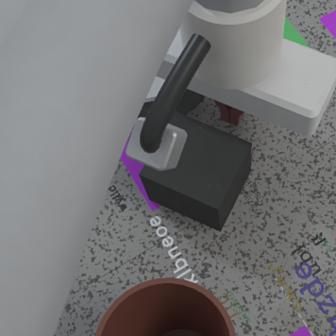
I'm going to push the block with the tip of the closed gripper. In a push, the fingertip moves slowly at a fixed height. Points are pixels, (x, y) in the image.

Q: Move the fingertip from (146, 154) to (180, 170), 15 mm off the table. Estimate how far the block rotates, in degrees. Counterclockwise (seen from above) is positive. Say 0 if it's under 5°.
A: 0
